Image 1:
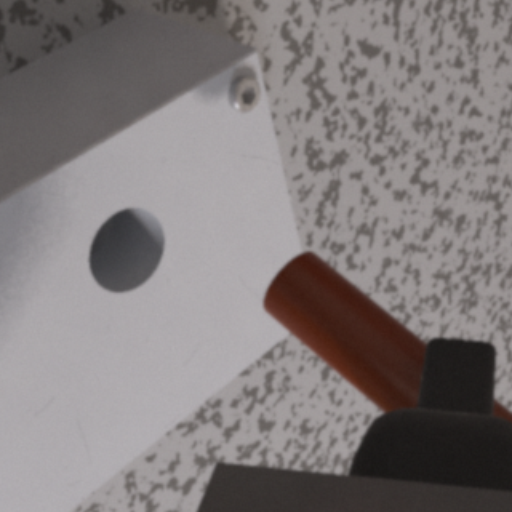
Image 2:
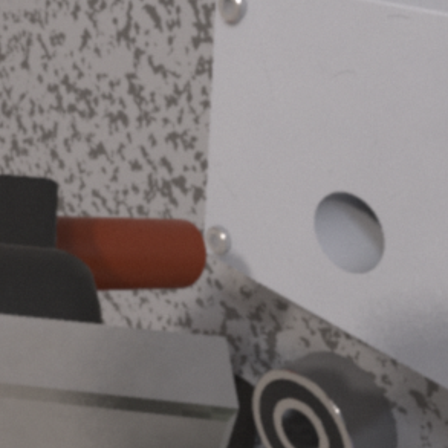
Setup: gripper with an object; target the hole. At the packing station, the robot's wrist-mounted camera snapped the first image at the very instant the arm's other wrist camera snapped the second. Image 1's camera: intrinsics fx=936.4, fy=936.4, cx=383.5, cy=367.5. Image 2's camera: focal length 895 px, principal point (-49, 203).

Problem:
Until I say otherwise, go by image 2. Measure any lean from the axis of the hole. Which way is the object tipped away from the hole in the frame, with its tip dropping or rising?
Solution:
dropping
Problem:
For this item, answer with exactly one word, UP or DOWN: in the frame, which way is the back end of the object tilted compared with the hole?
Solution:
UP
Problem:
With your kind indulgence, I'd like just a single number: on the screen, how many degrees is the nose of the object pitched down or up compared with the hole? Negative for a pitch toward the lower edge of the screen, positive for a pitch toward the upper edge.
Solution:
-13°
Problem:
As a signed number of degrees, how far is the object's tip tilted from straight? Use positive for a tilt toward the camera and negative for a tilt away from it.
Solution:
-12°
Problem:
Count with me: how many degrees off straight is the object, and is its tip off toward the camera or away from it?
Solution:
12 degrees, away from the camera.
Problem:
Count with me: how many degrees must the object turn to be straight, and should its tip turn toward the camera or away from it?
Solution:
12 degrees, toward the camera.
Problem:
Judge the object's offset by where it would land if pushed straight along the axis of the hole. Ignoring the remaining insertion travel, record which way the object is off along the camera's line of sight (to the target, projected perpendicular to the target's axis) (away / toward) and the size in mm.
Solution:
Away, 7 mm
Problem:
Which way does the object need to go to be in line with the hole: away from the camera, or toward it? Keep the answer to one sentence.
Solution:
It needs to go toward the camera.
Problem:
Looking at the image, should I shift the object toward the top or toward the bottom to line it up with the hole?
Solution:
Shift it toward the bottom of the image.
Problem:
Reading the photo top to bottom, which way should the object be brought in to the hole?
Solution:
Toward the bottom
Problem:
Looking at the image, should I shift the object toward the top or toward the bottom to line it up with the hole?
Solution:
Shift it toward the bottom of the image.
